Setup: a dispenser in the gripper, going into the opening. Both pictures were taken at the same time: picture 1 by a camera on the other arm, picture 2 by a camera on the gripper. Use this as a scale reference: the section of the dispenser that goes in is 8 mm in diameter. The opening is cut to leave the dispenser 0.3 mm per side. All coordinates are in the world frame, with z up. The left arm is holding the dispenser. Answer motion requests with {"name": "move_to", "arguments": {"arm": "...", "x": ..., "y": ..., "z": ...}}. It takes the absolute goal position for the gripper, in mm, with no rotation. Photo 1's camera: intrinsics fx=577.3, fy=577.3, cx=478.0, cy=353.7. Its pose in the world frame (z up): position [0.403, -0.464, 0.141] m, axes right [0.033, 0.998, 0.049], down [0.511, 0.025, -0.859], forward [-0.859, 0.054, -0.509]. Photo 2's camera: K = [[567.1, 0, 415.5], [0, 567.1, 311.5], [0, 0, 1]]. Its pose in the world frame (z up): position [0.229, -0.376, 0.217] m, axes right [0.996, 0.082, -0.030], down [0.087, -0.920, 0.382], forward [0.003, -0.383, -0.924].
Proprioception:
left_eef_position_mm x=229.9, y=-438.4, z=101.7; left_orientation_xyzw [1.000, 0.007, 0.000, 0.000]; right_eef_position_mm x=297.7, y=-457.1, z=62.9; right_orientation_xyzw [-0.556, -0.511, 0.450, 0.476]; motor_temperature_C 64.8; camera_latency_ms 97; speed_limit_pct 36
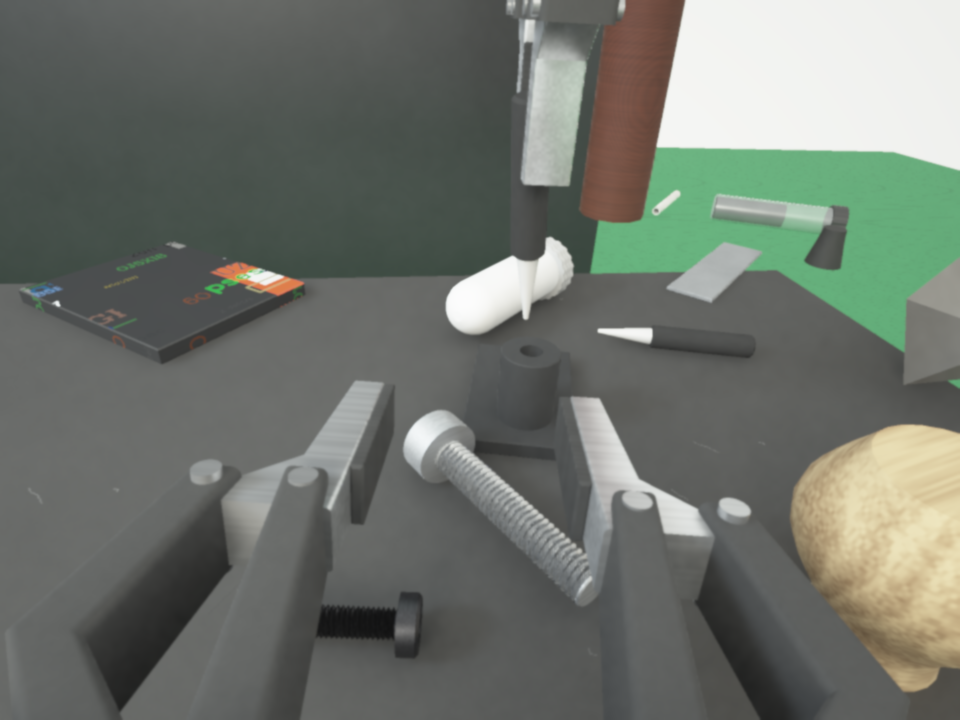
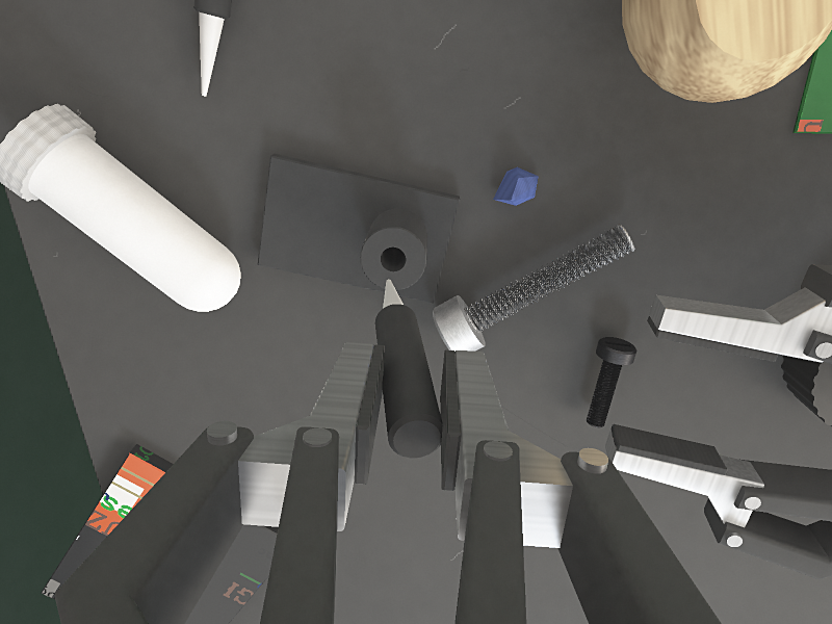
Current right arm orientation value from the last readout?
[-0.556, -0.511, 0.450, 0.476]

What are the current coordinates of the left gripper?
x=229.9, y=-438.4, z=101.7
